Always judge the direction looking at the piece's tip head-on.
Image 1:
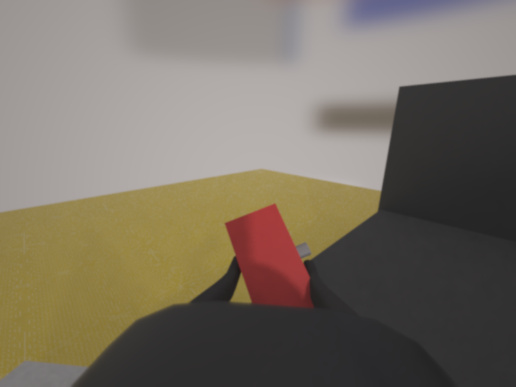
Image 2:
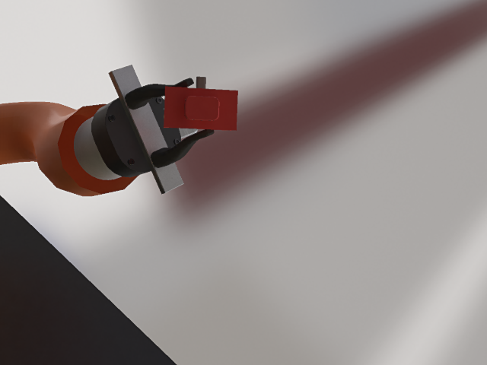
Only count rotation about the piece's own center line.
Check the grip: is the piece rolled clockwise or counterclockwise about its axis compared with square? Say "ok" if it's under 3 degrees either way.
clockwise
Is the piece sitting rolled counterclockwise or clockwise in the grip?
clockwise
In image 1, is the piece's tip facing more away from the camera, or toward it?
away
